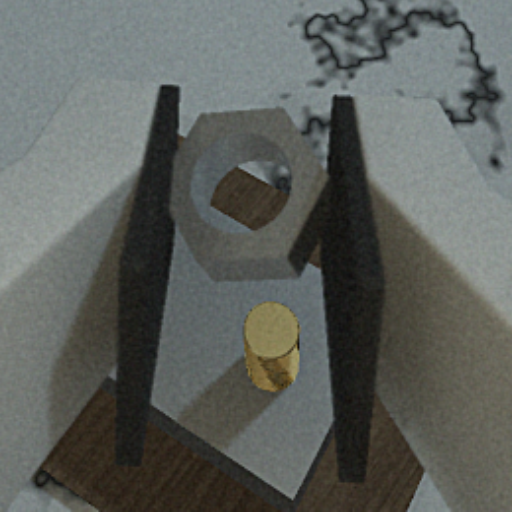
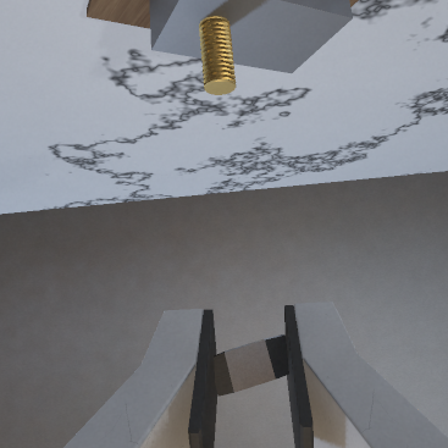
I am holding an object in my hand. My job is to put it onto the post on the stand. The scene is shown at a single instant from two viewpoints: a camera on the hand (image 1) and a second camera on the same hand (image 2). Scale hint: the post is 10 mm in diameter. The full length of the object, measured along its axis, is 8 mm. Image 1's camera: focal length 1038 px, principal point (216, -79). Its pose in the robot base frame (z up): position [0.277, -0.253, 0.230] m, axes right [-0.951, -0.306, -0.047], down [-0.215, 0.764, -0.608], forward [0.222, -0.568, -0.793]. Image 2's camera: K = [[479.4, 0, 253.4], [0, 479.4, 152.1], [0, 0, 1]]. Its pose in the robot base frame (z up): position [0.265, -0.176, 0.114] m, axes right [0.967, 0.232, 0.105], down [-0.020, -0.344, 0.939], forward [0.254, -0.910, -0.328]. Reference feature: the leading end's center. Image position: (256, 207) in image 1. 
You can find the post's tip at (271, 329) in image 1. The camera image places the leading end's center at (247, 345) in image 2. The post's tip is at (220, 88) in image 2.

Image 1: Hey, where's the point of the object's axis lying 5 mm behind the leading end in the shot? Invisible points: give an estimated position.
(247, 192)

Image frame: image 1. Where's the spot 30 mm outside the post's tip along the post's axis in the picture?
(270, 269)

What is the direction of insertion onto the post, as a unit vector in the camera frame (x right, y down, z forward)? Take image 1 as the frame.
[0.05, 0.61, 0.79]

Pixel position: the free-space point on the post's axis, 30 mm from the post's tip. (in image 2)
(229, 184)

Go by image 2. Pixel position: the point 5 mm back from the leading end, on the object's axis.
(252, 367)

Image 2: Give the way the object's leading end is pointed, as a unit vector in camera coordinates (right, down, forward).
[-0.28, -0.88, 0.39]

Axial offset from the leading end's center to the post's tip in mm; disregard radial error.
71.6 mm

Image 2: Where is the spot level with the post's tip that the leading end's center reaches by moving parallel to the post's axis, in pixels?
(221, 76)

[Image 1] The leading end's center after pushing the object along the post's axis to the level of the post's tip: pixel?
(264, 375)

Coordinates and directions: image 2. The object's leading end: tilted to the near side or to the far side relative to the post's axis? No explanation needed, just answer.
far side

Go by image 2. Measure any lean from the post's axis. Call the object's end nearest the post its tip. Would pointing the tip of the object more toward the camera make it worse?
No

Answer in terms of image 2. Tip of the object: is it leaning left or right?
Left.

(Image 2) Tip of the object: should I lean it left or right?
Right.

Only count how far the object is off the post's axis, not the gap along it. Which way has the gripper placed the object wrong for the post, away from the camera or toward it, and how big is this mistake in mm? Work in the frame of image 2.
Toward the camera, 7.5 mm.

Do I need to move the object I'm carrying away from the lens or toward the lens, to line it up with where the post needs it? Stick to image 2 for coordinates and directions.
I need to move it away from the lens.

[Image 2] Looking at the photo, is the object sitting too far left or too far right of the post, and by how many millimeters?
Too far right, 0.7 mm

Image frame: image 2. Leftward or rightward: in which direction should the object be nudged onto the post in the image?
Leftward

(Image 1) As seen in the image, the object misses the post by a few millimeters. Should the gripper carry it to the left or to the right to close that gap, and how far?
To the right, 1.4 mm

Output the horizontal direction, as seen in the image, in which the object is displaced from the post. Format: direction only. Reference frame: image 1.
left
